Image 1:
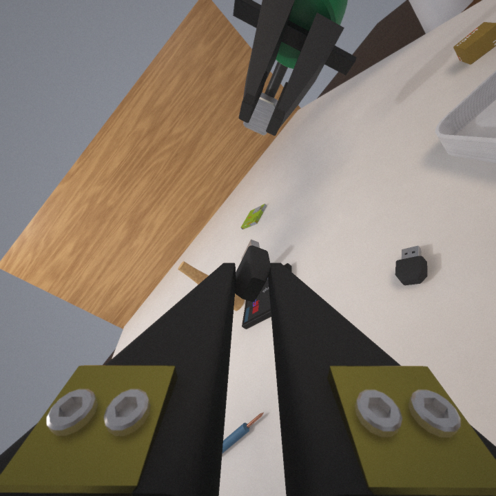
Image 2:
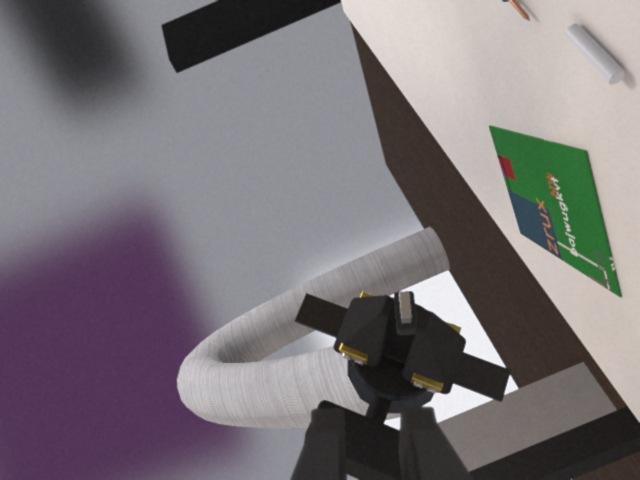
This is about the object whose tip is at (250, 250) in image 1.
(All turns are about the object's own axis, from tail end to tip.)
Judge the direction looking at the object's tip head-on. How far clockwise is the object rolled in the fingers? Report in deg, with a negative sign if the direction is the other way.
-24.3
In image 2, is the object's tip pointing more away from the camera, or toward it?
Toward
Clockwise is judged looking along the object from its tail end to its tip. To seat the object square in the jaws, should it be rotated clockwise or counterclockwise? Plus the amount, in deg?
24.3° counterclockwise
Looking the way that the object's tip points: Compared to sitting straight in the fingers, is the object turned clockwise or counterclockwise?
Clockwise
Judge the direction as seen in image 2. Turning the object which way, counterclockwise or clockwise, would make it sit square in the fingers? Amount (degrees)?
24.3° clockwise
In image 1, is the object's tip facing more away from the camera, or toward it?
Away
